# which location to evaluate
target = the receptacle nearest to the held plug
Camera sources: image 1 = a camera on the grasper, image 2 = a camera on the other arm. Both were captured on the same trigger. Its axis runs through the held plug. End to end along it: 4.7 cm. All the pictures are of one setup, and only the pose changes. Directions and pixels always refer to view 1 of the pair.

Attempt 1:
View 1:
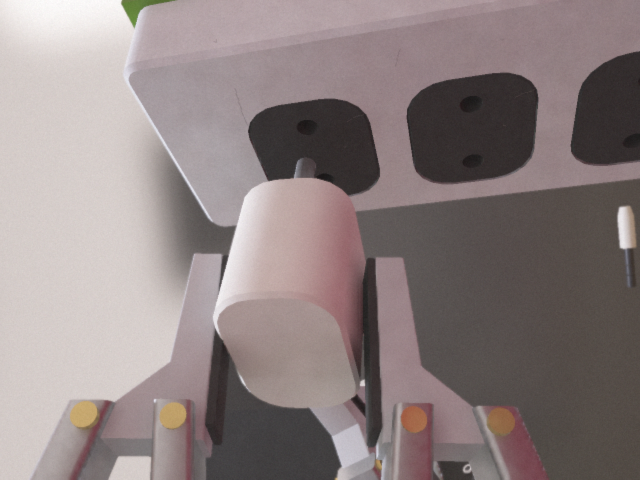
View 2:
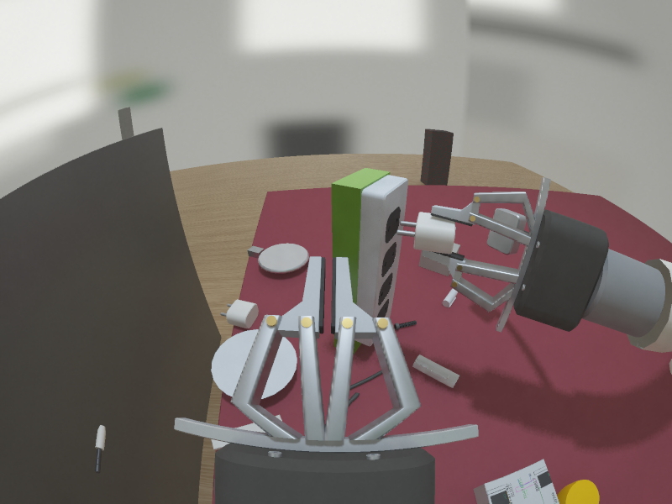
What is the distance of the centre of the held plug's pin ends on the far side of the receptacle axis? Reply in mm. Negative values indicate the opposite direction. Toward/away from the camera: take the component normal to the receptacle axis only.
6.0

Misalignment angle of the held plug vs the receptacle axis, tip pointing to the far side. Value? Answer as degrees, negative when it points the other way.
10

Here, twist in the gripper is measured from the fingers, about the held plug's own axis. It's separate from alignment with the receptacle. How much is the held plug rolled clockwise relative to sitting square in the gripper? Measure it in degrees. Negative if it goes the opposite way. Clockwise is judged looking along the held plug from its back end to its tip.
-12

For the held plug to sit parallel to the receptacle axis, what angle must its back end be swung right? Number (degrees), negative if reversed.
5

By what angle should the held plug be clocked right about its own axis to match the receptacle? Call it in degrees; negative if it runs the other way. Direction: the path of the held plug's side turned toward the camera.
-1
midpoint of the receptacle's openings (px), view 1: (316, 155)
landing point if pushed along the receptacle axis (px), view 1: (315, 171)

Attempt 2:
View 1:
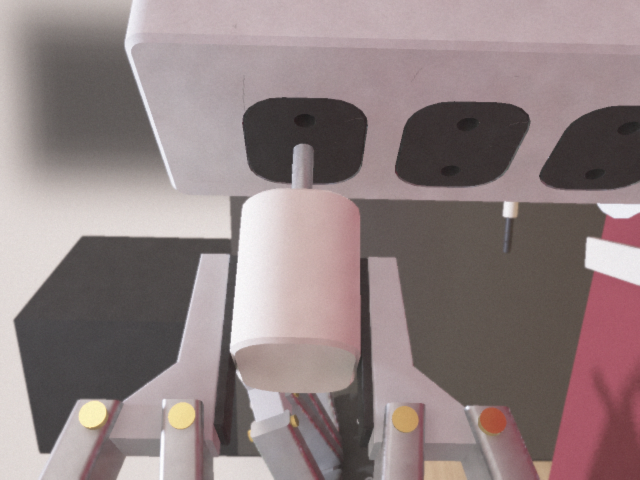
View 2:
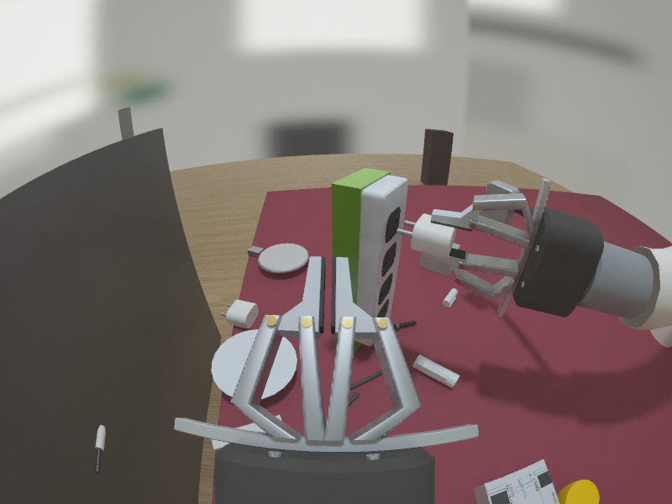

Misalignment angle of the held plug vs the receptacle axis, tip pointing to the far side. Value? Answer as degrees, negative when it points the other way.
0

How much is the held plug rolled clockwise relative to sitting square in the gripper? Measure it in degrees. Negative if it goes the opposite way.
0

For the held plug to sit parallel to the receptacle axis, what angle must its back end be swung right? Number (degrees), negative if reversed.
1

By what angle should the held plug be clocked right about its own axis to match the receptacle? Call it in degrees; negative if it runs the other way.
0
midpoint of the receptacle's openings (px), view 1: (304, 145)
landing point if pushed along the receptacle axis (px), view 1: (304, 145)
